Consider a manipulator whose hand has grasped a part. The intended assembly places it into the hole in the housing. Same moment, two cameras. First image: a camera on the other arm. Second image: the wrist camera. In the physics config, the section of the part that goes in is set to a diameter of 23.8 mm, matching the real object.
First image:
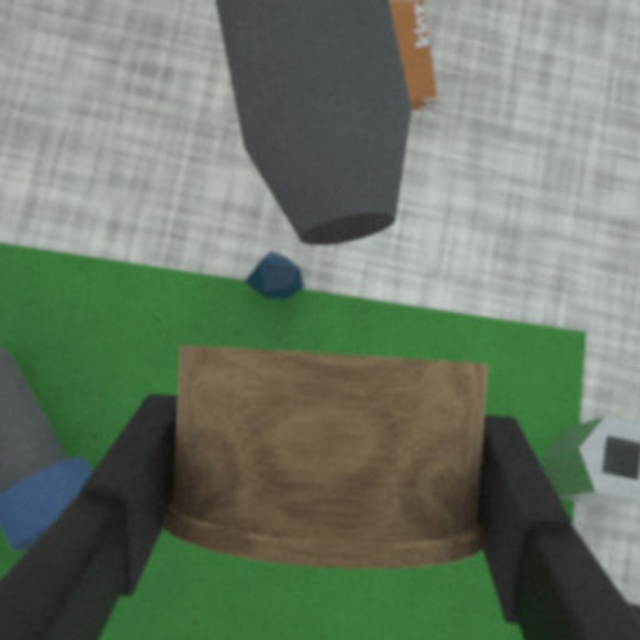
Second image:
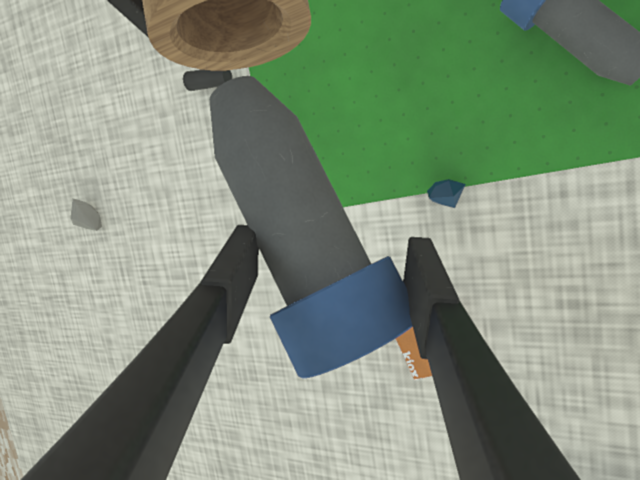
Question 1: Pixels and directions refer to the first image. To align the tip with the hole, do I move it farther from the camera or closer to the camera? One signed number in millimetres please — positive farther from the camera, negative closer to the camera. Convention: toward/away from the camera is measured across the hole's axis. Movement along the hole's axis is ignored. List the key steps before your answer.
The first image: tip at (347, 229), hole at (333, 355)
The second image: tip at (233, 91), hole at (232, 32)
Let g be the gap along the axis, d the offset away from the first image's camera, and s the offset to the right in the first image
s ≈ 0.9 mm
In the first image it looks 17.3 mm out along the axis: 1.0 g - 0.01 d = 17.3
In the second image it looks -2.2 mm across the axis (right is positive): 0.47 d - 0.88 s = -2.2
Solving: g = 17.3 mm, d = -3.0 mm
Answer: 3.0

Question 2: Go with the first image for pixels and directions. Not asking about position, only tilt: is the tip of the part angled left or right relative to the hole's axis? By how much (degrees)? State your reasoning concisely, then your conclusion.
Tip at (347, 229)
30 mm back along its center line: (305, 23)
If it were straight, that would be at (361, 7)
The difference has a component of 55.3 px left
At about 7.23 px/mm, that's 55.3 / 7.23 = 7.6 mm
Its rear end leans asin(7.6 / 30) = 15° that way, so its tip points right
Answer: right, 15 deg

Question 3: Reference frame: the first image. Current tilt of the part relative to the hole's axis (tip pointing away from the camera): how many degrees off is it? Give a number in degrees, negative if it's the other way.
-7
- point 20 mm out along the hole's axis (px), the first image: (342, 213)
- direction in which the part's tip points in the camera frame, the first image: [0.19, 0.98, -0.07]
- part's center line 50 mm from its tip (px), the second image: (318, 262)
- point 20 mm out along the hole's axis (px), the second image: (244, 103)
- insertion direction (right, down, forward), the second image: [-0.18, -0.98, 0.10]
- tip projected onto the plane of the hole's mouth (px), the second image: (222, 29)
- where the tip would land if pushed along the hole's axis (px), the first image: (339, 355)

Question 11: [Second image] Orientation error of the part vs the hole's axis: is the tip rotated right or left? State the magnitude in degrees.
left, 16 deg

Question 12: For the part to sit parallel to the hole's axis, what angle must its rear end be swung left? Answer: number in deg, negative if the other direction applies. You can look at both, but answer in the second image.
16

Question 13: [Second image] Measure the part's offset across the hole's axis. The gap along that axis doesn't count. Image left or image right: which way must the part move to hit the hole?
Image right
